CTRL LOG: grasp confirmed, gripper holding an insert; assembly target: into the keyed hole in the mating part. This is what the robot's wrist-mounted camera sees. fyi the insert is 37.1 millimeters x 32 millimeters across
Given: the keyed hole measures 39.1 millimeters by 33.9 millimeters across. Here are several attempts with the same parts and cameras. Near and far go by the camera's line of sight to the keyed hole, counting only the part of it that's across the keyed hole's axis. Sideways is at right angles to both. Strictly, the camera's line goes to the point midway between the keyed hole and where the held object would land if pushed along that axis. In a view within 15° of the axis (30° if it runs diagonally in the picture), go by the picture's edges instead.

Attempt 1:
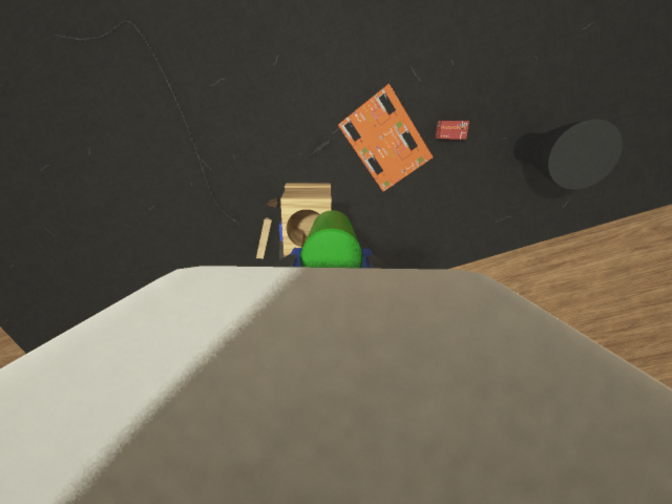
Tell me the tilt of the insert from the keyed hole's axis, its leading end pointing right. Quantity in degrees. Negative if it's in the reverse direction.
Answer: 2.7
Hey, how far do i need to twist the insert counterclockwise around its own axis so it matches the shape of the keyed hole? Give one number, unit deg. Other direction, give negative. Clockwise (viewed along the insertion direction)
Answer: -7.8
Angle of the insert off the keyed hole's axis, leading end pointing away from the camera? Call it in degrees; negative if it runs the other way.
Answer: 9.2
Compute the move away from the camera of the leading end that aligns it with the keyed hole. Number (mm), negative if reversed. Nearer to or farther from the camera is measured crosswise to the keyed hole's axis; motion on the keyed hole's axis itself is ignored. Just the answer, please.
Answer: 1.0
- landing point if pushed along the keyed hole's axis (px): [331, 227]
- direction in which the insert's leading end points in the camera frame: [-0.01, -0.24, 0.97]
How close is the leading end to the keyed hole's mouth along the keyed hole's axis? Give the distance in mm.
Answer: Hard to tell from this far: roughly 0 to 18 mm. A closer look would help.

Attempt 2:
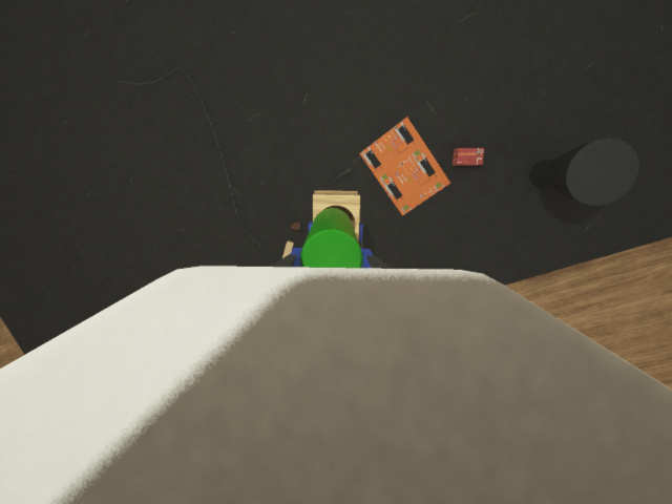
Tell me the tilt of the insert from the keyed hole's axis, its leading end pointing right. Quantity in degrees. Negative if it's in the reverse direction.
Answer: 0.1
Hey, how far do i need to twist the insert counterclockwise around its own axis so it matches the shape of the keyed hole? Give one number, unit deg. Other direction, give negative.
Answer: 12.3
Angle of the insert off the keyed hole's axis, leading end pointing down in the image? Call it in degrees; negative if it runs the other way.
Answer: -1.3
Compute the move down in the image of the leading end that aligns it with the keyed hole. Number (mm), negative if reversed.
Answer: 0.3
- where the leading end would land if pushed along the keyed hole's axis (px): [332, 224]
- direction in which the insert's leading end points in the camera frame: [-0.01, -0.26, 0.97]
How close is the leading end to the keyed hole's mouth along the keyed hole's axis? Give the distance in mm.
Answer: Hard to tell when looking along the axis: roughly 2 to 29 mm. A side view would help.

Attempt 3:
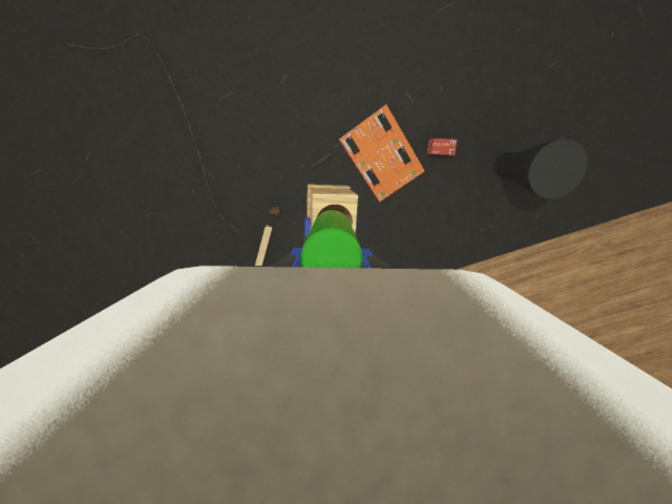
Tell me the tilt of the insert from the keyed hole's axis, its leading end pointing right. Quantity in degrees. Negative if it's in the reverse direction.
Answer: 4.1
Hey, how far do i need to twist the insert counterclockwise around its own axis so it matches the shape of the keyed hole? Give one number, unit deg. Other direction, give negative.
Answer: 25.0
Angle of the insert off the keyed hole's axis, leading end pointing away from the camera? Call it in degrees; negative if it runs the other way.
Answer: 8.2
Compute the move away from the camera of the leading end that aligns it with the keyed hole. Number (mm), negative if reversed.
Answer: 3.6
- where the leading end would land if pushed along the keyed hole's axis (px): [328, 221]
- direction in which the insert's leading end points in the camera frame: [-0.01, -0.24, 0.97]
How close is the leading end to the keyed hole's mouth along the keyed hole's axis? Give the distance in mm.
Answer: Hard to tell from this far: roughly 14 to 43 mm. A closer look would help.

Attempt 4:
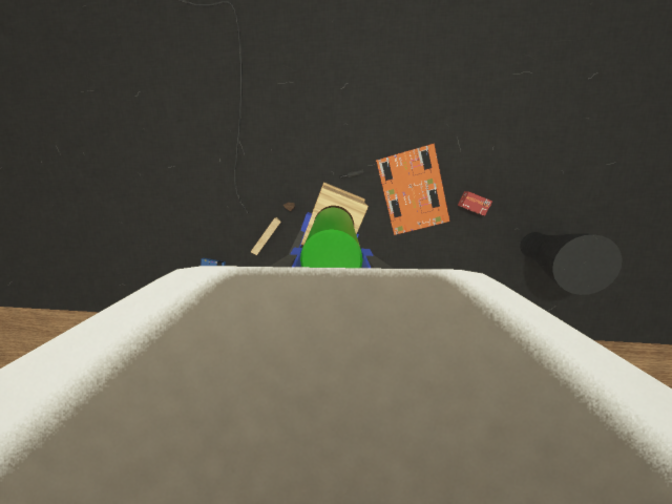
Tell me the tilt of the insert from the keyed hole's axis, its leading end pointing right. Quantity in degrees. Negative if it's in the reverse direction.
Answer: 0.0
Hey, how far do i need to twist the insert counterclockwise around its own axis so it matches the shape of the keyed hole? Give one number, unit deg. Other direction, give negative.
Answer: 0.0
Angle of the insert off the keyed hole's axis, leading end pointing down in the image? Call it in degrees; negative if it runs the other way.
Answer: 0.0
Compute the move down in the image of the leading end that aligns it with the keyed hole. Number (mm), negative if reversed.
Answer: 0.2
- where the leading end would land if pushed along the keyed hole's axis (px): [333, 225]
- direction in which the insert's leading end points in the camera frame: [0.00, -0.27, 0.96]
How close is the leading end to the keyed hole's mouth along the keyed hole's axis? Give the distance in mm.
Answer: Hard to tell when looking along the axis: roughly 0 to 19 mm. A side view would help.

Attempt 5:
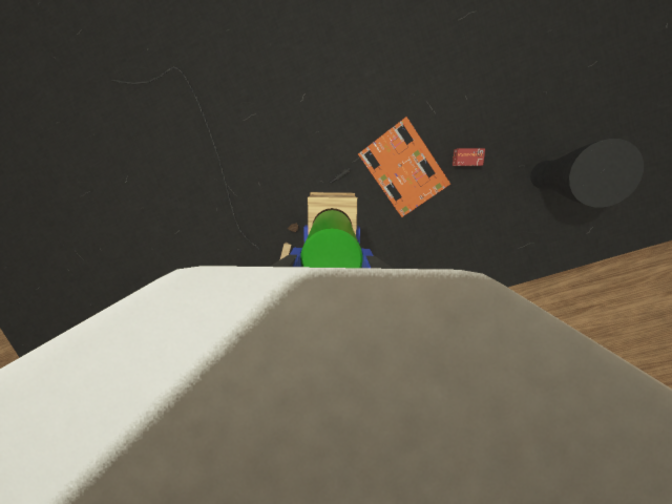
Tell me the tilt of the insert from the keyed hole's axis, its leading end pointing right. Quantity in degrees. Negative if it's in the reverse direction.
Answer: 0.0
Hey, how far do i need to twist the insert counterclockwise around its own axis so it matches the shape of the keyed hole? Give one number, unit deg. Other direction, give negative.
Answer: 0.0
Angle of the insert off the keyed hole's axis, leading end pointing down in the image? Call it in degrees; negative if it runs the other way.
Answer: 0.0
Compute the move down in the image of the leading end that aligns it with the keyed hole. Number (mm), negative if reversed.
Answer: 0.0
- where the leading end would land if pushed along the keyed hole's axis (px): [332, 228]
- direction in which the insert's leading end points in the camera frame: [-0.01, -0.24, 0.97]
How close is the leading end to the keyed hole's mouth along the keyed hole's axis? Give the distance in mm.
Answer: Hard to tell when looking along the axis: roughly 0 to 19 mm. A side view would help.

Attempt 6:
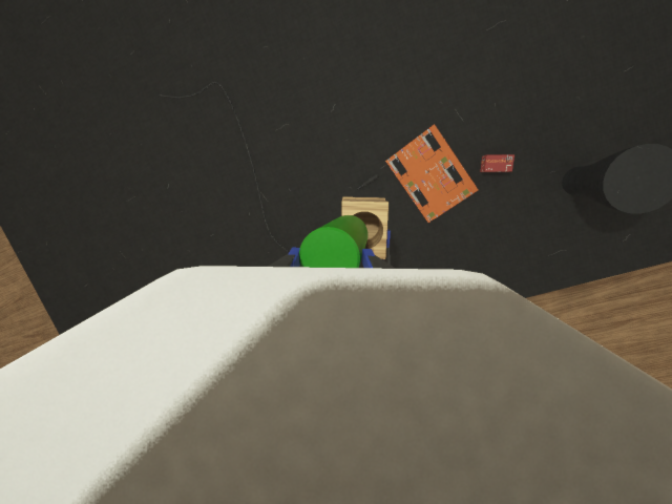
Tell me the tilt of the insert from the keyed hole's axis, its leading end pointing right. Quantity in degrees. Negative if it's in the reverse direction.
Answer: 4.9
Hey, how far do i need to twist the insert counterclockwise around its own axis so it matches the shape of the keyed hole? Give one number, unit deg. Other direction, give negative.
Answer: -2.5
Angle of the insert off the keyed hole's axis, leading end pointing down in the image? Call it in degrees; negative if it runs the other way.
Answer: 1.5
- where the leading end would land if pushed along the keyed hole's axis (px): [348, 230]
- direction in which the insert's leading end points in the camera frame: [0.15, -0.19, 0.97]
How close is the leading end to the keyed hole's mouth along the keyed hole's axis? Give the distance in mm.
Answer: Hard to tell when looking along the axis: roughly 8 to 35 mm. A side view would help.
